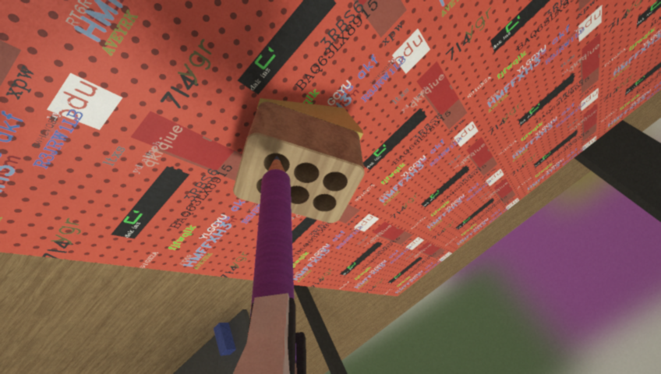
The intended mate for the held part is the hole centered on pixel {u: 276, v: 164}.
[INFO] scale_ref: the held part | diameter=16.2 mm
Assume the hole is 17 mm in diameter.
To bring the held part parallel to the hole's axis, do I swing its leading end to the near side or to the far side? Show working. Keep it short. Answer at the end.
If it were straight, the held part would be seen about 35° from end-on
It's seen about 31° from end-on
Its tail end leans 35 - 31 = 4° to the near side, so its leading end points to the far side
Answer: Near side

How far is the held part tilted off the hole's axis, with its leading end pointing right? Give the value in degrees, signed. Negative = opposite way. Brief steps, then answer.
Leading end at x=276, y=157
50 mm back along its center line: x=275, y=207
If it were straight, that would be at x=265, y=210
The difference has a component of 9.0 px right
At about 1.95 px/mm, that's 9.0 / 1.95 = 4.6 mm
Its tail end leans asin(4.6 / 50) = 5° that way, so its leading end points left
Answer: -5

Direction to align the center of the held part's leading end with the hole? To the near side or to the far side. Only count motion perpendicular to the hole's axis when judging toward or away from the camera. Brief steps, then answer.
Leading end at x=276, y=157, hole at x=276, y=164
Gap along the axis ≈ 2.8 mm
Pushed straight in, it lands at x=277, y=154
Its miss has a component of 9.1 px to the near side
Scale that way ≈ 1.27 px/mm
Offset = 9.1 / 1.27 = 7.2 mm
Answer: Far side
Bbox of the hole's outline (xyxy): [263, 153, 289, 174]
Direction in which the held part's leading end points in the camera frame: [-0.11, -0.59, 0.80]
